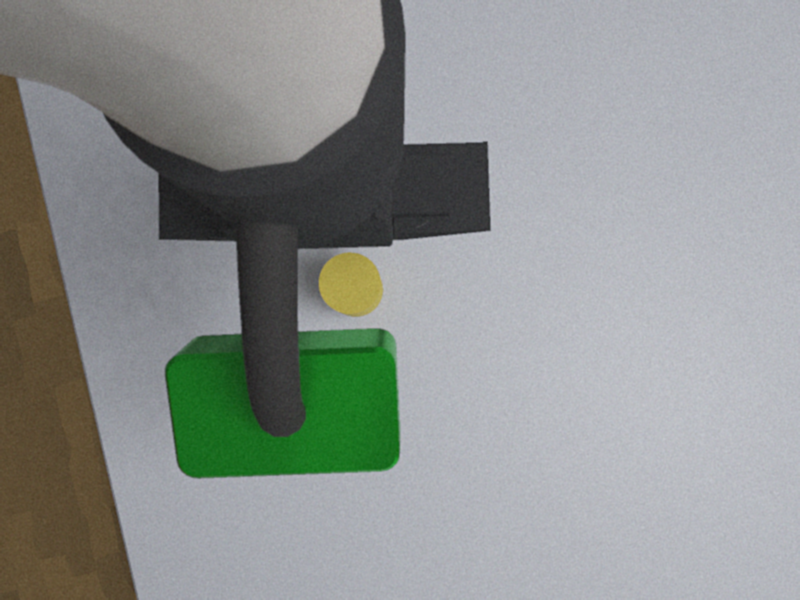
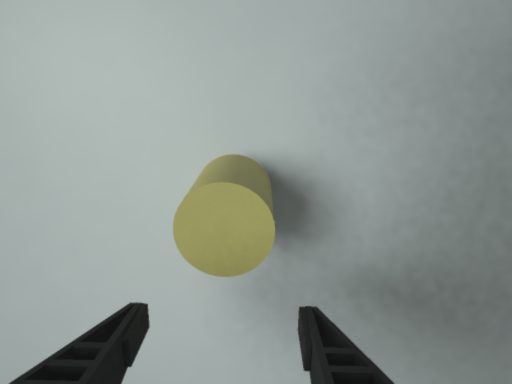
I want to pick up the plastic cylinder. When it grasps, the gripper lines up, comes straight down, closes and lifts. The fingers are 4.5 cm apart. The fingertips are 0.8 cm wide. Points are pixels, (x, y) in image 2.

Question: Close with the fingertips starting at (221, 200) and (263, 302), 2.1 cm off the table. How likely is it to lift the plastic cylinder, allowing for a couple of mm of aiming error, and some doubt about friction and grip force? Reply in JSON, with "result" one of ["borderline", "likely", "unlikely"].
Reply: {"result": "unlikely"}
